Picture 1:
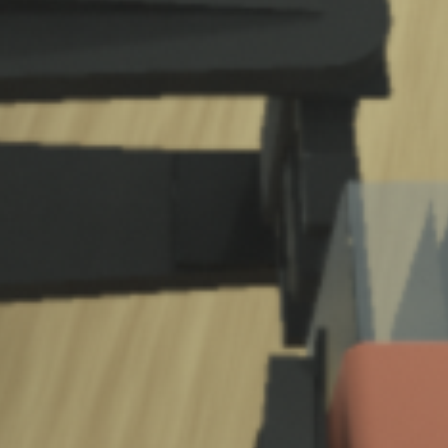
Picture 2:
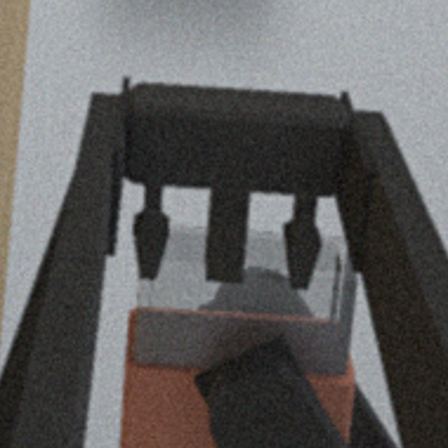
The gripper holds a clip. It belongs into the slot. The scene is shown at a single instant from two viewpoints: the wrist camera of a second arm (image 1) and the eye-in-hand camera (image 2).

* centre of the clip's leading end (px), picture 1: (321, 290)
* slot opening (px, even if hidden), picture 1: (376, 271)
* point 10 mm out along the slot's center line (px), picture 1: (369, 197)
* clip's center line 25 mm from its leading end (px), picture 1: (308, 114)
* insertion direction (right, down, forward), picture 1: [0.06, 0.72, -0.69]
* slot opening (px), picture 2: (246, 251)
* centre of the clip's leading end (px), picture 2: (223, 271)
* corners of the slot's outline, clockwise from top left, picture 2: (154, 230), (336, 243), (343, 272), (153, 259)
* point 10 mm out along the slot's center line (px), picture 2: (251, 201)
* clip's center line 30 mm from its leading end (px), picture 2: (236, 114)
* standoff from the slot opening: 0.0001 m
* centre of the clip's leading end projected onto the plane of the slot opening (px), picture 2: (223, 272)
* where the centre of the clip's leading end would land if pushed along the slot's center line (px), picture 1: (321, 291)

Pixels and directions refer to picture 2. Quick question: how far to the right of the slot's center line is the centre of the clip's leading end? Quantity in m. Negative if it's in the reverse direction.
-0.0038

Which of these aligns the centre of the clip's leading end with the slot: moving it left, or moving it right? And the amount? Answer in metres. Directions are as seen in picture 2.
right, 0.0038 m

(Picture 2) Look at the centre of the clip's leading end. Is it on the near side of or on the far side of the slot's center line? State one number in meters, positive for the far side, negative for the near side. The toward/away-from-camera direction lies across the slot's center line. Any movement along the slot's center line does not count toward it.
-0.0064

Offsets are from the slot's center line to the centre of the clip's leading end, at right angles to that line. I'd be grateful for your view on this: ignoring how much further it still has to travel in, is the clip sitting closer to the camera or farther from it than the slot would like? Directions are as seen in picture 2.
closer

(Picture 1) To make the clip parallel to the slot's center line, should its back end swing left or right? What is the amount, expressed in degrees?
0.0°
